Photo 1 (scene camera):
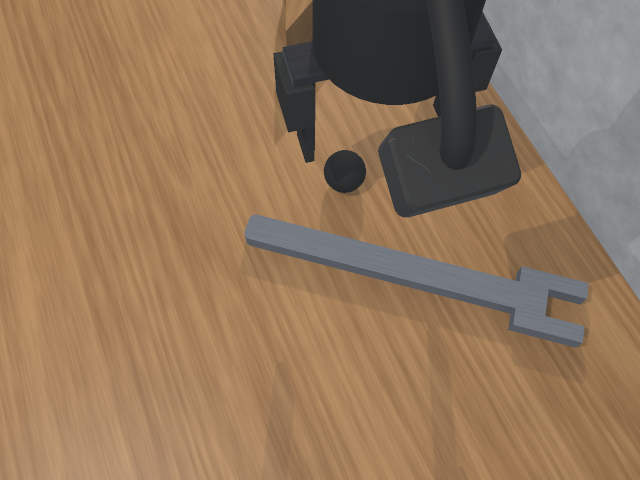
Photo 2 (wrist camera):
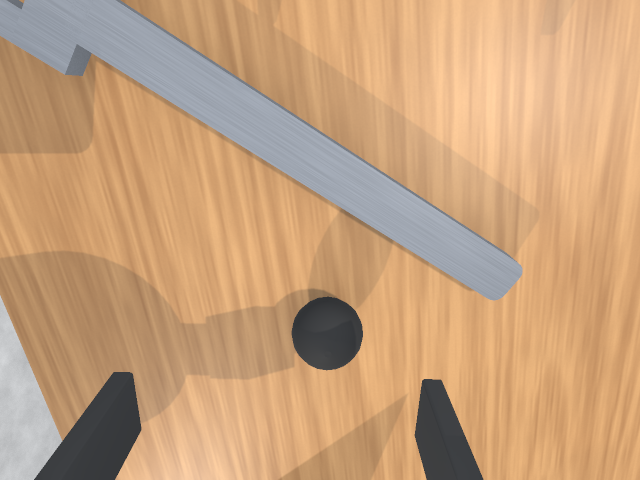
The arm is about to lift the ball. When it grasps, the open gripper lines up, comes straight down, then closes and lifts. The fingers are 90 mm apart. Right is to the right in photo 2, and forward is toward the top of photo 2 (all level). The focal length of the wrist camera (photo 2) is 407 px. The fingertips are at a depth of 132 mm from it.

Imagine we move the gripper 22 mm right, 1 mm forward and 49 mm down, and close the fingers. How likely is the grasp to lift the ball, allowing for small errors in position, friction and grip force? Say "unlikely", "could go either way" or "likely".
likely
